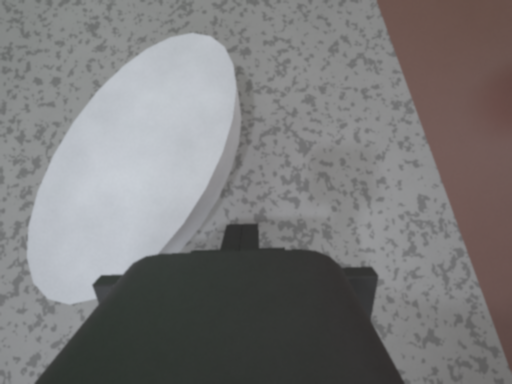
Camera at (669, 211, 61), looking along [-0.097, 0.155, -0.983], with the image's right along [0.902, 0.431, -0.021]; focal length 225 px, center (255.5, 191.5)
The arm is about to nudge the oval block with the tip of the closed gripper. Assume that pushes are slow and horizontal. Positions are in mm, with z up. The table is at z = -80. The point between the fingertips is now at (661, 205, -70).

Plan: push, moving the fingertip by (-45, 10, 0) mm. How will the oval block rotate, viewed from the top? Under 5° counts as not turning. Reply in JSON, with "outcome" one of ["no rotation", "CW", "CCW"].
{"outcome": "no rotation"}

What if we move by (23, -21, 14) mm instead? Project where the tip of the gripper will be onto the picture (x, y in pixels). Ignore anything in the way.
(264, 296)

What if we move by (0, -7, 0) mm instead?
(237, 247)

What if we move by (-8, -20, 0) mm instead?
(214, 262)
